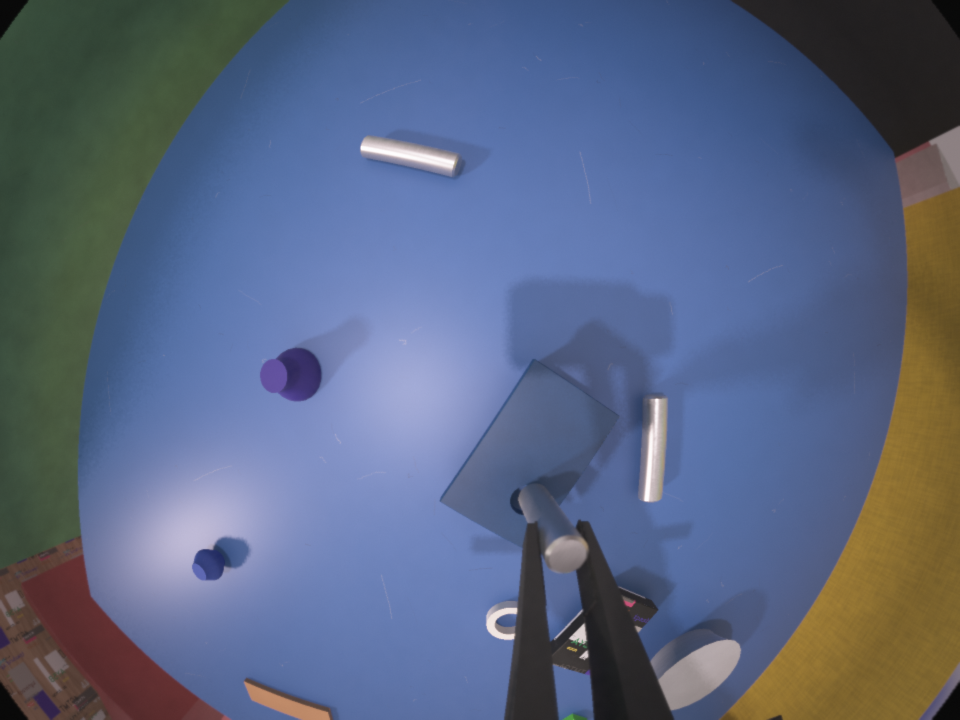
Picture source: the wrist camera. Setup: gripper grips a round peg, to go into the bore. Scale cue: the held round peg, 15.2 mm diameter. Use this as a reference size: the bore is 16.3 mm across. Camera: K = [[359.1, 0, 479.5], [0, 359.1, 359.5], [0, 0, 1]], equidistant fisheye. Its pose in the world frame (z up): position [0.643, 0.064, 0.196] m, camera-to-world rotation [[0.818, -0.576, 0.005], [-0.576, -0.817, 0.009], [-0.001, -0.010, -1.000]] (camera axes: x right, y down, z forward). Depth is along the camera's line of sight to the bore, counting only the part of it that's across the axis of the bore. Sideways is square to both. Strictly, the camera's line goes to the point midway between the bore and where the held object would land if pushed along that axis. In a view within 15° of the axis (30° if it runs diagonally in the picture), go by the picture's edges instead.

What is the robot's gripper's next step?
Tilt the round peg's tail end 3° left, pivoting on its leading end. Move the round peg 3.9 mm left and 1.1 mm to the far side. Then push it straight in.
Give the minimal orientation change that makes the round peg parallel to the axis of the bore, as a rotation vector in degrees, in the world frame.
[0, -3, 0]
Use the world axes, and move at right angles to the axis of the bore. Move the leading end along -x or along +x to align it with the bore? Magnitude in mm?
4.1 mm -x
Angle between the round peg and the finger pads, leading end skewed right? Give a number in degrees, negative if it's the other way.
-2
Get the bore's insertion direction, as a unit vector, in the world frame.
[0.00, 0.00, -1.00]
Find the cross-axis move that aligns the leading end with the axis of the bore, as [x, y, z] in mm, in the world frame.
[-4.1, 0.0, 0.0]
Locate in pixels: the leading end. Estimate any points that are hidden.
(533, 497)
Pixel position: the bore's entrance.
(526, 500)
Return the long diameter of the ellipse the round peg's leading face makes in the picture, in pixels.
26
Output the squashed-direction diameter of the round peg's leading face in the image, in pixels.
23
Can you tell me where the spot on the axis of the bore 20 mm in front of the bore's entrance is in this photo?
(531, 516)
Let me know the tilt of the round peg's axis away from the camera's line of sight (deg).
22
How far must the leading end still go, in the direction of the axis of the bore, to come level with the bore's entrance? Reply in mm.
1.5 mm
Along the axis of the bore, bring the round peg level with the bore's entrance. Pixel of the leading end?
(533, 496)
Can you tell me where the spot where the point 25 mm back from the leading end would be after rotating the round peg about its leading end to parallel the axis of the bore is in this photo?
(541, 517)
